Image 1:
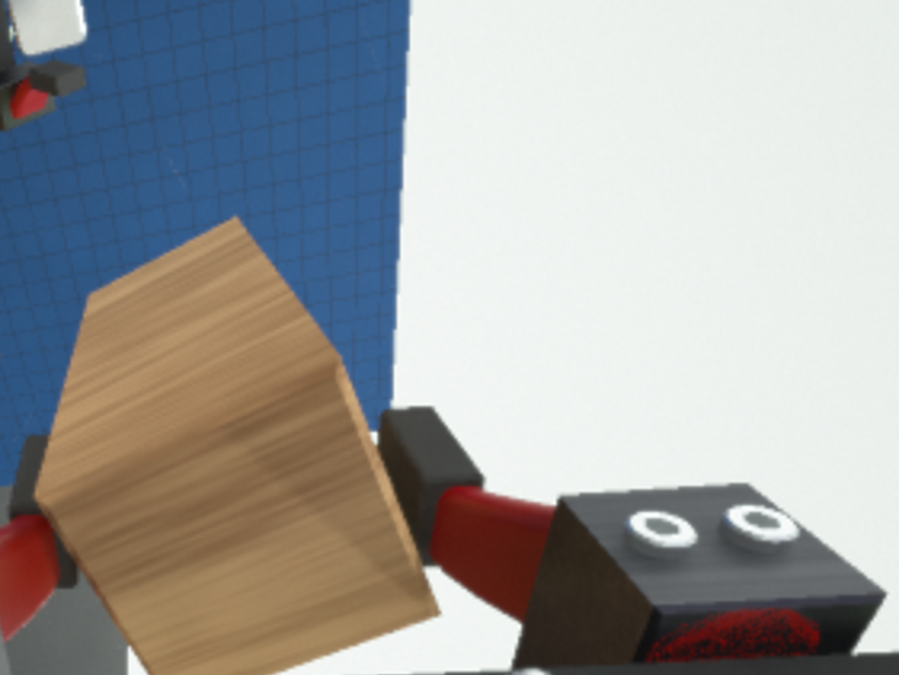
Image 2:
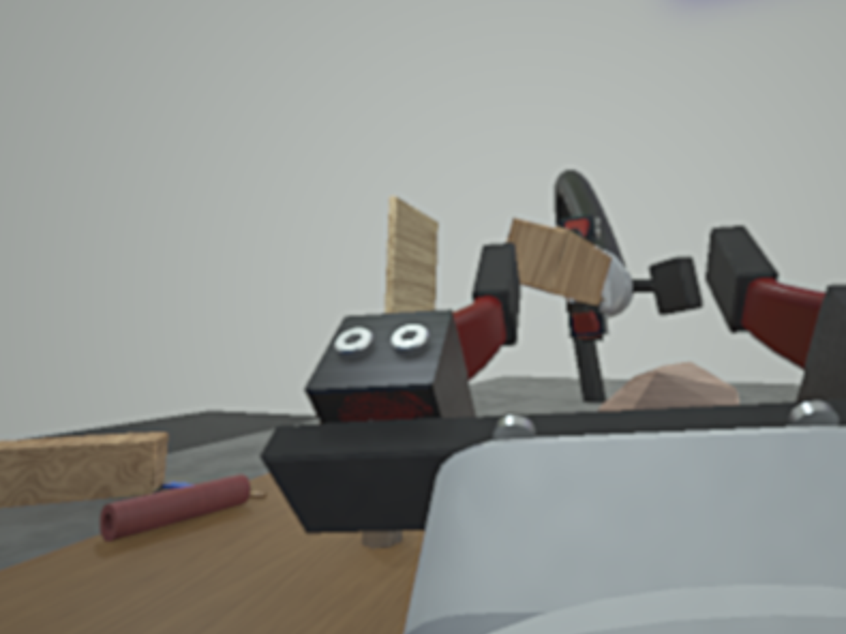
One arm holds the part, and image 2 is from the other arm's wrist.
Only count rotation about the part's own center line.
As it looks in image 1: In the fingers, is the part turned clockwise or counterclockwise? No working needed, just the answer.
Counterclockwise
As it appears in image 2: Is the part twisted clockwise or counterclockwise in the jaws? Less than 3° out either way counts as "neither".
Clockwise
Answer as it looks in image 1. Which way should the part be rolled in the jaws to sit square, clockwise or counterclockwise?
Clockwise
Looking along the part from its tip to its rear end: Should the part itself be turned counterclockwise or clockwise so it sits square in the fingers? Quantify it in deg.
Counterclockwise, 23°
